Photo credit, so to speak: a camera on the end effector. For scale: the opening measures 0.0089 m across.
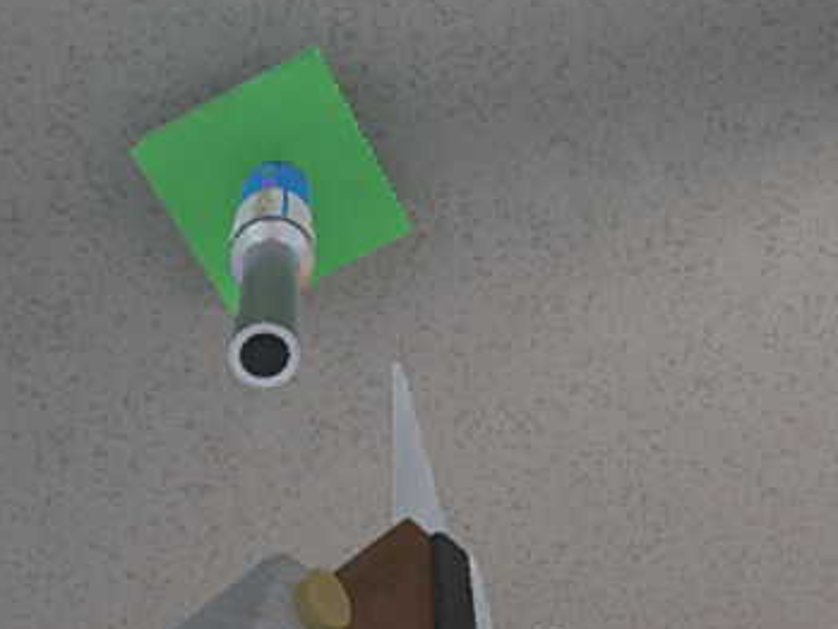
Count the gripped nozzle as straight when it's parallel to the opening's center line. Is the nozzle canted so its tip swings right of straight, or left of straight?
Right

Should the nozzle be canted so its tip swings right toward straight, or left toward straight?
Left

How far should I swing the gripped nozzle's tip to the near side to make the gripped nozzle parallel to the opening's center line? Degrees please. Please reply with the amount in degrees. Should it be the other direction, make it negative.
-6

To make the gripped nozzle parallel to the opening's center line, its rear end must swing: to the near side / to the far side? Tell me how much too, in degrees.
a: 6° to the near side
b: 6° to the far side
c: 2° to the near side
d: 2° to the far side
a

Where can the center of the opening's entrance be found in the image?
(264, 355)

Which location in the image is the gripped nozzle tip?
(397, 366)

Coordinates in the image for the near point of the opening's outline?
(261, 332)

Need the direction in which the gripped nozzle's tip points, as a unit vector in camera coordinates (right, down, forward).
[-0.08, -0.37, 0.93]

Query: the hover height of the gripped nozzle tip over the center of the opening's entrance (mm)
8

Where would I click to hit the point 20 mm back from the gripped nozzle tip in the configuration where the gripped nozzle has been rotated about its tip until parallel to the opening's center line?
(413, 429)

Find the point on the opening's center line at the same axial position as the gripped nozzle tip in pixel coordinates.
(263, 377)

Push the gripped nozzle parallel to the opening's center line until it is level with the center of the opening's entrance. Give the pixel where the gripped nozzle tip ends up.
(391, 344)
